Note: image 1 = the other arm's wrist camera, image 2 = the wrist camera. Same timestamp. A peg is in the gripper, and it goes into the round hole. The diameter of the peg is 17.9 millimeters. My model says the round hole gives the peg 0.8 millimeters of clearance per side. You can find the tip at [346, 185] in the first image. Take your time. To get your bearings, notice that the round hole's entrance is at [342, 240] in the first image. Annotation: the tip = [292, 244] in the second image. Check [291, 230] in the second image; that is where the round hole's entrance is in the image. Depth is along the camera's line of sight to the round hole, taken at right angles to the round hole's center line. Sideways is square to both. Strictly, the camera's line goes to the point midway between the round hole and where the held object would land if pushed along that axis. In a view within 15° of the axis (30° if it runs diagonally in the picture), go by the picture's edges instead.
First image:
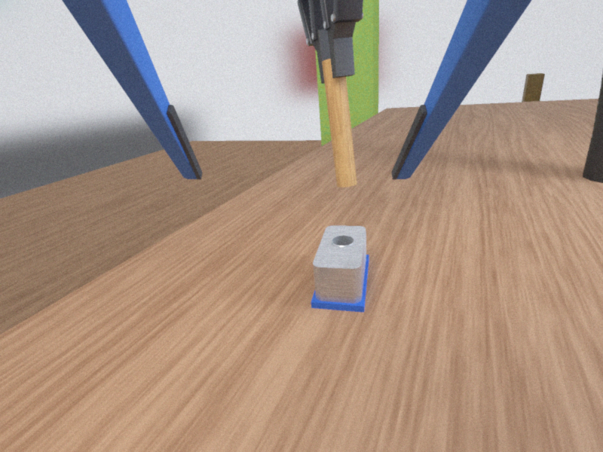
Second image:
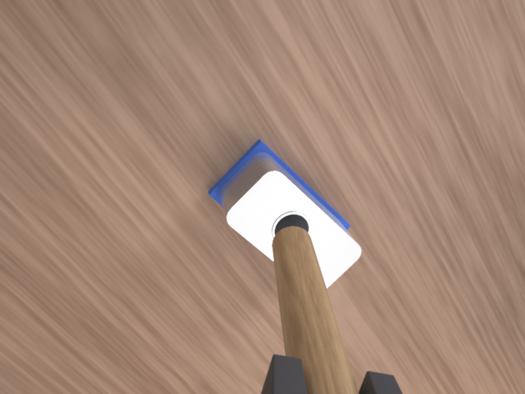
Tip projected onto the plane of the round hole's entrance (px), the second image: [270, 204]
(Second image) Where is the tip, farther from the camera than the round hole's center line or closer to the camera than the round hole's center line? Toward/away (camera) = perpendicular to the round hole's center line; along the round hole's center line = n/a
Closer
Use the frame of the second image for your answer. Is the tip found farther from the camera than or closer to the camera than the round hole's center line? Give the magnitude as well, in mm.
Closer, 19.8 mm
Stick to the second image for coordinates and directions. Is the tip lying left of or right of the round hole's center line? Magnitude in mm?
Left, 3.2 mm
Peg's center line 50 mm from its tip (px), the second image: [306, 311]
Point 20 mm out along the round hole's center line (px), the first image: [342, 220]
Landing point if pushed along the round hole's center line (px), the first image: [348, 230]
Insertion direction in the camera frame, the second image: [-0.19, -0.38, 0.91]
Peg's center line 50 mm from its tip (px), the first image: [340, 127]
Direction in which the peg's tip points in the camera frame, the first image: [0.15, 0.95, 0.27]
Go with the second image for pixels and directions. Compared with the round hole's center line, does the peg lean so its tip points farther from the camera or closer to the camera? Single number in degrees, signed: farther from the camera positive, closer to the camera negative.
5
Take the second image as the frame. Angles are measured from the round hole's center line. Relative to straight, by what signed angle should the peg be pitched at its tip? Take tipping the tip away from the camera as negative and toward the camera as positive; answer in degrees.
+5°
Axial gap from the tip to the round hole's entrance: 45.5 mm
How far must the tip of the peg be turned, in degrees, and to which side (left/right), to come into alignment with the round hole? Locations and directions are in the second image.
7 degrees, left
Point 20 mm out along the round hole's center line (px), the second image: [301, 247]
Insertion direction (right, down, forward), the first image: [0.09, 0.91, 0.41]
